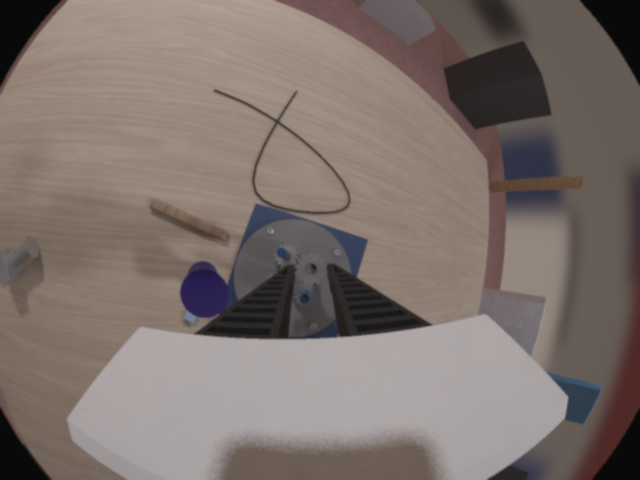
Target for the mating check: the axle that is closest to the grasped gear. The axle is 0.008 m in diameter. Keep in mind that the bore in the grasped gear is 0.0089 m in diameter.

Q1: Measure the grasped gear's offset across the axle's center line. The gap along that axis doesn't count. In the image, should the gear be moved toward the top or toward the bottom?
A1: Top
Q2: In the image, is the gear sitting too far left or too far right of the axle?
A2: Left
